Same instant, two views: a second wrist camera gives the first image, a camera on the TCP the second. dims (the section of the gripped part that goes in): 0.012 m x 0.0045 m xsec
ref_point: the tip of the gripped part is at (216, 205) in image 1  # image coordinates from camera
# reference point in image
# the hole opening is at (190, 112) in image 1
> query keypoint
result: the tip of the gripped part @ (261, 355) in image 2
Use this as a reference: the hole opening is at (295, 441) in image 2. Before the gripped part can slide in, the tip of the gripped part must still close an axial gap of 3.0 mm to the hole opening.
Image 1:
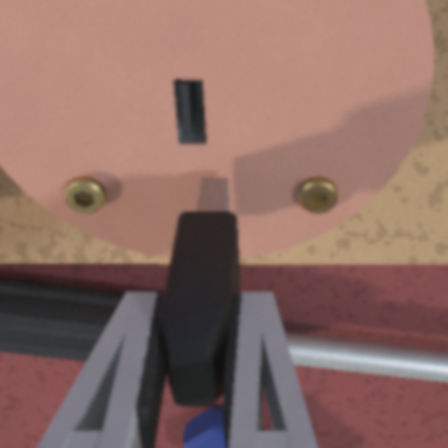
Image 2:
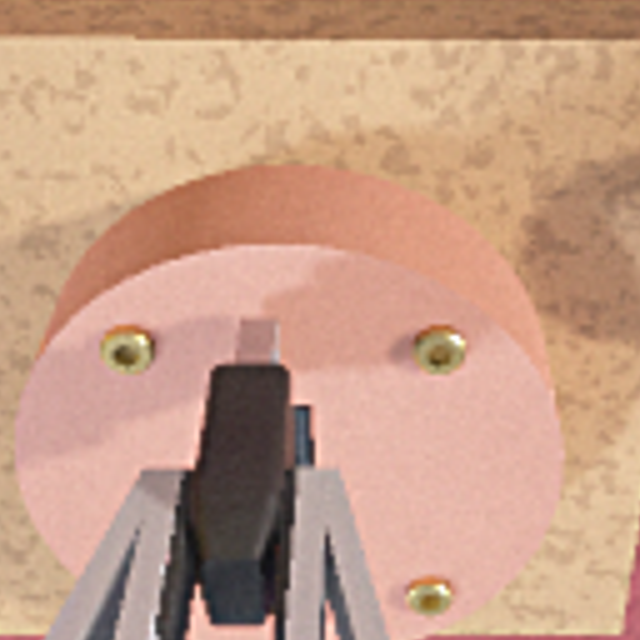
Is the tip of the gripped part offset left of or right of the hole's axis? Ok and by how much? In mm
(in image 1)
Right, 7 mm
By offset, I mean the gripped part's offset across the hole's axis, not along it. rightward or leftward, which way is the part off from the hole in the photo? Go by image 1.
rightward
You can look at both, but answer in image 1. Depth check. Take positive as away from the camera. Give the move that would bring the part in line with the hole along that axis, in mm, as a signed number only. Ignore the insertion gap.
-16
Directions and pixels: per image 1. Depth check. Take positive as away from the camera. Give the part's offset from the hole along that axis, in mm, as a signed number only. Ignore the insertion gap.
+16
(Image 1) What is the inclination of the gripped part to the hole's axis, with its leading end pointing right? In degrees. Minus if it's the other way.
0
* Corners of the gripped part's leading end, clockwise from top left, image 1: (201, 176), (228, 176), (231, 234), (205, 234)
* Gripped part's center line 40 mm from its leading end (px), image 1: (192, 380)
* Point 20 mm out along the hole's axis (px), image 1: (177, 182)
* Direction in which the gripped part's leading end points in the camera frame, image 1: [0.01, -0.57, 0.82]
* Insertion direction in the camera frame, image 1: [0.00, -0.57, 0.82]
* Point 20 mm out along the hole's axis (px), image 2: (287, 546)
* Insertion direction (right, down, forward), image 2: [0.00, -0.57, 0.82]
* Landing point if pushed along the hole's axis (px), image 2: (263, 341)
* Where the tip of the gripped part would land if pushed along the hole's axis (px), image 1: (217, 195)
